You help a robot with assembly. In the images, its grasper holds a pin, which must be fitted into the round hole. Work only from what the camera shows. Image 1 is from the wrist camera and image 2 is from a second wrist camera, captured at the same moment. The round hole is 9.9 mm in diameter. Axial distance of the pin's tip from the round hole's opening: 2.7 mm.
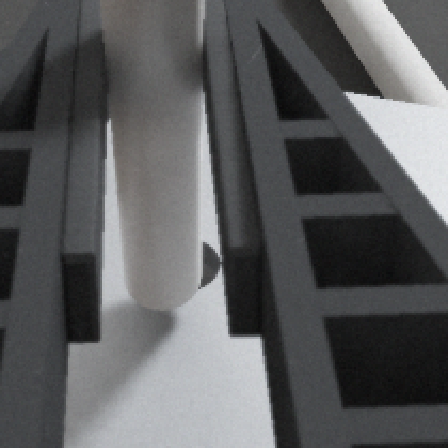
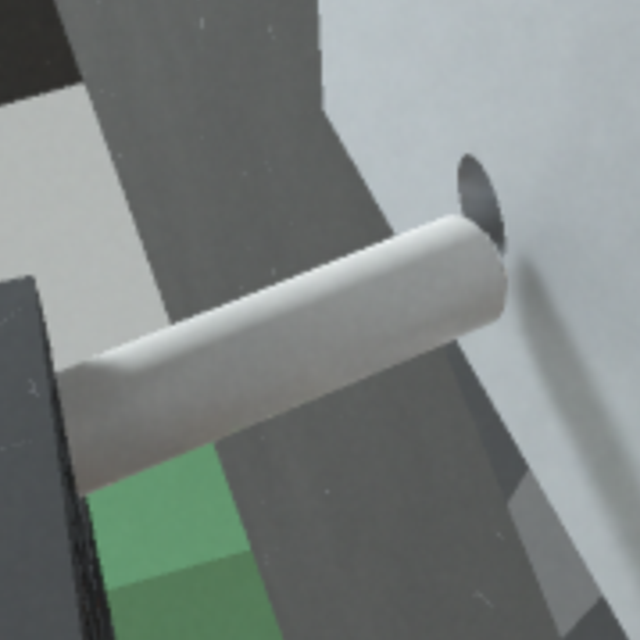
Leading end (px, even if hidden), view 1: [162, 278]
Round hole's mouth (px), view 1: [181, 264]
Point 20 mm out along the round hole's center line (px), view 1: [173, 138]
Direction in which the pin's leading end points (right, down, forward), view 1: [0.03, 0.65, 0.76]
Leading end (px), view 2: [475, 267]
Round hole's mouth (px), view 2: [480, 212]
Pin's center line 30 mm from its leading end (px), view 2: [149, 401]
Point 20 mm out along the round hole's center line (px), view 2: [247, 278]
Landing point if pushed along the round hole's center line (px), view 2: [508, 258]
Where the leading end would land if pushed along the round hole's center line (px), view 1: [163, 294]
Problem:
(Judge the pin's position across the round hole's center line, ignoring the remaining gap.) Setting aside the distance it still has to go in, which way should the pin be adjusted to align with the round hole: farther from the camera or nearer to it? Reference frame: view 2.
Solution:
Farther
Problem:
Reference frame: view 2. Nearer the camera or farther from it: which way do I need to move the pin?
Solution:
Farther from it.
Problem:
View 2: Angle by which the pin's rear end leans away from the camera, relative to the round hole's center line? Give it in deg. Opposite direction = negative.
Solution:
-15
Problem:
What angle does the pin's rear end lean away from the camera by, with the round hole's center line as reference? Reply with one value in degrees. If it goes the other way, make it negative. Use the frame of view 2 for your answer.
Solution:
-15
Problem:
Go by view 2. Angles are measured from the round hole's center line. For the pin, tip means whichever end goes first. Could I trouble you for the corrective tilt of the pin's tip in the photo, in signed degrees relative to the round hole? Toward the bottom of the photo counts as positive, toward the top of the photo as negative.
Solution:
+5°
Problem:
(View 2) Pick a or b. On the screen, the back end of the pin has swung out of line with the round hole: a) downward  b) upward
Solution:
a
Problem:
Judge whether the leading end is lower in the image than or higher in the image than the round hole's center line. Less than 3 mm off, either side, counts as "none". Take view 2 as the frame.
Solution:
Lower
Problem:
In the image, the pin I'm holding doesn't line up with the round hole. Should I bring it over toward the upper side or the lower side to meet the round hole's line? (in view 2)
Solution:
upper
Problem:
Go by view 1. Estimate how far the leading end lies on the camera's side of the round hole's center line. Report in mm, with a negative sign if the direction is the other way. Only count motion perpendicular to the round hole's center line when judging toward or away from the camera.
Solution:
+5.0
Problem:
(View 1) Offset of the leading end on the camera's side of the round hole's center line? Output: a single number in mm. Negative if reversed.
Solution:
+5.0
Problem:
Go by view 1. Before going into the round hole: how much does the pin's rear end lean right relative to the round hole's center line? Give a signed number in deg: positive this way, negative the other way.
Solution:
+1
